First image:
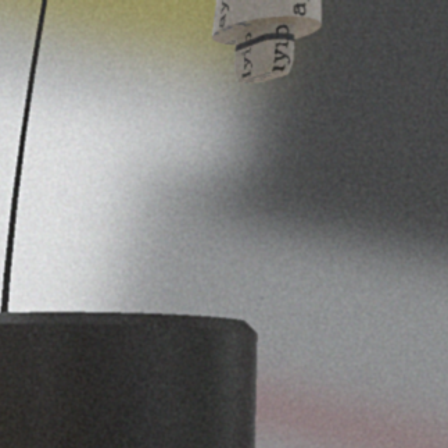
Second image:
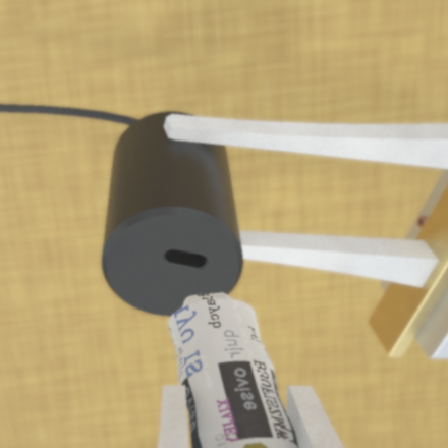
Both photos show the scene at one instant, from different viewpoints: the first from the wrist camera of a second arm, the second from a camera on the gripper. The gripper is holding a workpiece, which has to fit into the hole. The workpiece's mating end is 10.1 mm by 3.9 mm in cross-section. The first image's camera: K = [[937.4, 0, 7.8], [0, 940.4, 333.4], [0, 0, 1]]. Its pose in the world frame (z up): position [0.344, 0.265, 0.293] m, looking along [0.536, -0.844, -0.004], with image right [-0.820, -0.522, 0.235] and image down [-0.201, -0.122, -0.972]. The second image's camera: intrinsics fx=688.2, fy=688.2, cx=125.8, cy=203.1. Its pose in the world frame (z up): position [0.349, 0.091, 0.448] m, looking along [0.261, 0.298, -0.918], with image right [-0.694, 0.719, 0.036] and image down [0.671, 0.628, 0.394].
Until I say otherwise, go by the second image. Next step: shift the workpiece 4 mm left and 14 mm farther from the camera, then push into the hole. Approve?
No. Swing the workpiece's rear end 7° left and 2° closer to the camera, pivoting on its tip. Roll it 15° clockwise, as seen from its rear end. Then make that move, and guide it straight in.

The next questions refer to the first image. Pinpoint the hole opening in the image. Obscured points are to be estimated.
(139, 319)

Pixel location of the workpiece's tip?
(262, 77)

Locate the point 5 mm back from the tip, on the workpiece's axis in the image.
(264, 35)

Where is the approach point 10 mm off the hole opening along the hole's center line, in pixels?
(141, 236)

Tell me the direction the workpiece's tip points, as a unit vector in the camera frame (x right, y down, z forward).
[-0.03, 0.99, 0.10]

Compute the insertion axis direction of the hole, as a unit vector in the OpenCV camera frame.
[-0.03, 1.00, -0.03]

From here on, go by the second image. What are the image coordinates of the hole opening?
(185, 259)

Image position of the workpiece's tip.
(206, 300)

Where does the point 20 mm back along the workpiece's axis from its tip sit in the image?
(227, 379)

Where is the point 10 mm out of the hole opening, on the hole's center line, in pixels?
(186, 286)

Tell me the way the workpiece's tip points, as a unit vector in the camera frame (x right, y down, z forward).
[-0.09, -0.59, 0.81]

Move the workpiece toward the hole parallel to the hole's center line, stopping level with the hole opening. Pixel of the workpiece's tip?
(199, 213)

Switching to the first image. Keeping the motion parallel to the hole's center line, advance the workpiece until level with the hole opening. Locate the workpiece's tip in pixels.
(257, 322)
